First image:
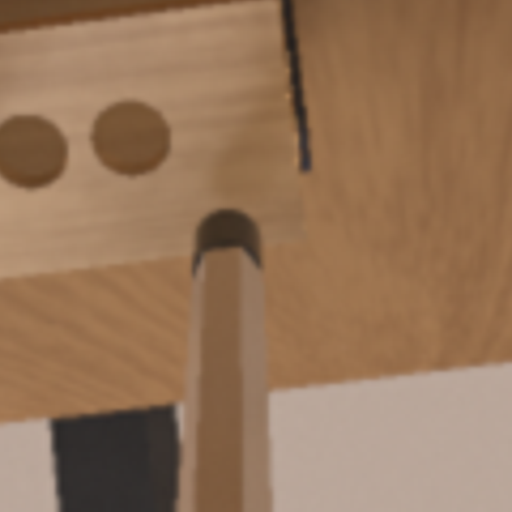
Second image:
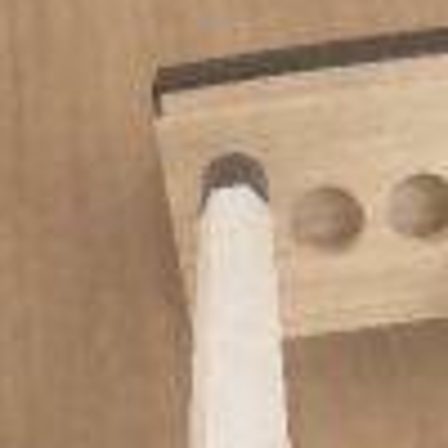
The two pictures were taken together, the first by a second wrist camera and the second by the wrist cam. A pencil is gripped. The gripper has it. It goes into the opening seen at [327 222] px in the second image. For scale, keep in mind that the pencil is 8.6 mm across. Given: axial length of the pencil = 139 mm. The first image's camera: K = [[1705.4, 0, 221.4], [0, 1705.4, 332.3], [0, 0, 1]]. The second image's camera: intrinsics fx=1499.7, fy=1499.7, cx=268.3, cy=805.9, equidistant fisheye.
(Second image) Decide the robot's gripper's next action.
Swing the pencil's tail end 5° toward the top of the picture, pivoting on its leading end. Move the pencil 12.9 mm right and 8.6 mm toward the bottom of the picture. Then push it straight in.
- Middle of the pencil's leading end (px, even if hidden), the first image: (227, 238)
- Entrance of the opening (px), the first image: (131, 138)
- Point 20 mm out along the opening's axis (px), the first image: (121, 201)
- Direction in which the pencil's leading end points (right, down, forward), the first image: [0.01, -0.39, 0.92]
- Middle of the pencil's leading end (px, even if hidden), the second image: (234, 181)
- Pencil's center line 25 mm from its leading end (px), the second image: (235, 246)
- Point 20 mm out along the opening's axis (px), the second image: (337, 259)
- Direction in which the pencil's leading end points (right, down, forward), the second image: [-0.02, -0.67, 0.75]
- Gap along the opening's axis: 11.7 mm
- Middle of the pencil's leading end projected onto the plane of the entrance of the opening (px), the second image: (234, 163)
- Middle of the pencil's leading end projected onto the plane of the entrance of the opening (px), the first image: (228, 200)

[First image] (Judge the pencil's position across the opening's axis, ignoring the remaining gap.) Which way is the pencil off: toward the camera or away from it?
Away from the camera, 7.7 mm.

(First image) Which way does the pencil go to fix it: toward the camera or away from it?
Toward the camera, 7.7 mm.

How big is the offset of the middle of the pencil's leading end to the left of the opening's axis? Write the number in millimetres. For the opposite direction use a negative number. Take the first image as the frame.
-13.5

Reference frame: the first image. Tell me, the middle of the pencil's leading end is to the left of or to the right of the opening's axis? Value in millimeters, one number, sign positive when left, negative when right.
-13.5
